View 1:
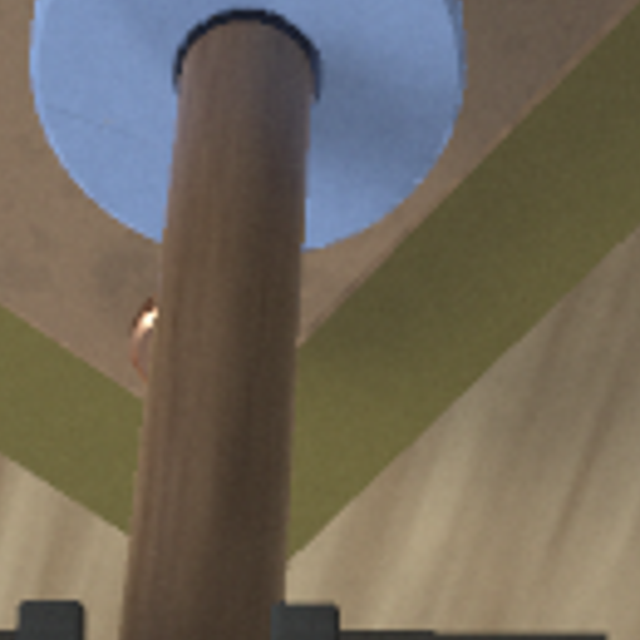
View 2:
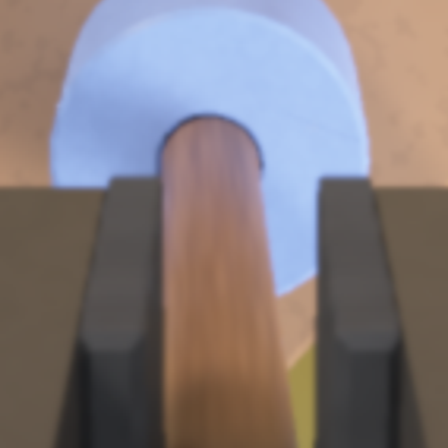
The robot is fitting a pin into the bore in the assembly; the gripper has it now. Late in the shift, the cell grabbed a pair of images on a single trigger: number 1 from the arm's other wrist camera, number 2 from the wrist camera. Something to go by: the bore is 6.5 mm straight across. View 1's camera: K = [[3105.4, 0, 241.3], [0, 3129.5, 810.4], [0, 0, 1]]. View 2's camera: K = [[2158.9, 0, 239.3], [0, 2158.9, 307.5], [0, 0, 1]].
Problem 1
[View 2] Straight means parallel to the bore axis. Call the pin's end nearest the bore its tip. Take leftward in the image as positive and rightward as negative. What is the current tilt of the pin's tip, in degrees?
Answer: 2°
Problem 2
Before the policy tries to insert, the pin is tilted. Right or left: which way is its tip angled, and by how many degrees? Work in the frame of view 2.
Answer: Left, 2 degrees
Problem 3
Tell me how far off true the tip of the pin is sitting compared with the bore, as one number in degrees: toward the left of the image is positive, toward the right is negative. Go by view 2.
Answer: 2°
